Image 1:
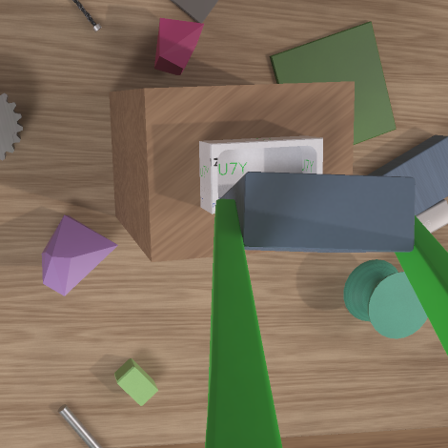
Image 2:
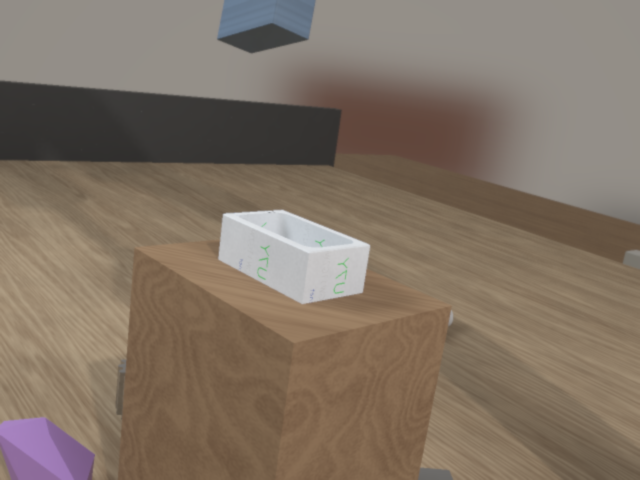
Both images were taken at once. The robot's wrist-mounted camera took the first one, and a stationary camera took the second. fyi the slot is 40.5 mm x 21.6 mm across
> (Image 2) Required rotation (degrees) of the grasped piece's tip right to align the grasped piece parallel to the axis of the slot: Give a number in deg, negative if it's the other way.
3
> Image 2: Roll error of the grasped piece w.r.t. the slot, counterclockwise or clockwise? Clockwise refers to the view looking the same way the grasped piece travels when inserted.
clockwise
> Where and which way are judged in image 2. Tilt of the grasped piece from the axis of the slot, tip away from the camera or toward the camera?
toward
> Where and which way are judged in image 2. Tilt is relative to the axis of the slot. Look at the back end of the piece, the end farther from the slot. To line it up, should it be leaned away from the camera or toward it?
Toward it
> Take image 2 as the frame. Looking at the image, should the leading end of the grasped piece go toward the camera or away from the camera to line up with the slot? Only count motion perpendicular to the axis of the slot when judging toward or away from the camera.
toward
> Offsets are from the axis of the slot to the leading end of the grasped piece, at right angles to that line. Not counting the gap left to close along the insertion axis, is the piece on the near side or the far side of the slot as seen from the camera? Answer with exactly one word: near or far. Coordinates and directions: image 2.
far
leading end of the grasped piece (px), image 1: [273, 225]
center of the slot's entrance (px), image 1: [268, 175]
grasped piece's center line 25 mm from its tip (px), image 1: [289, 221]
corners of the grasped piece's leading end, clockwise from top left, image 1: [217, 199], [331, 202], [329, 252], [216, 248]
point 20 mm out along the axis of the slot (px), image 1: [287, 181]
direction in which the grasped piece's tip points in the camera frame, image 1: [-0.01, 0.03, 1.00]
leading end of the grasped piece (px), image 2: [261, 39]
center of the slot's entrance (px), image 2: [294, 228]
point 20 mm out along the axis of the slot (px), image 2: [302, 170]
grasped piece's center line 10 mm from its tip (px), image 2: [266, 10]
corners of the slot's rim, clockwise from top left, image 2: [233, 215], [281, 212], [359, 243], [310, 248]
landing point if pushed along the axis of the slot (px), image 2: [241, 214]
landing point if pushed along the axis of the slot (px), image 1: [217, 197]
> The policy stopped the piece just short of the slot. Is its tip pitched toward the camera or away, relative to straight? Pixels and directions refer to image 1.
Its tip is pitched away from the camera.
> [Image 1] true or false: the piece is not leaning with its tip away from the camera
false
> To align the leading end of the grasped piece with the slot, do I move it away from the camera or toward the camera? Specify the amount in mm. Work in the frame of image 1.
16 mm away
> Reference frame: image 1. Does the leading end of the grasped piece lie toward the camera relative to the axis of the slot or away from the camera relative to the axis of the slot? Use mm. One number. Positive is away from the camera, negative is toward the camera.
-16
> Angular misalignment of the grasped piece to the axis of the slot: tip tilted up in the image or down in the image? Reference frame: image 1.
down
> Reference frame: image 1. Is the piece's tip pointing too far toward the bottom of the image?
Yes
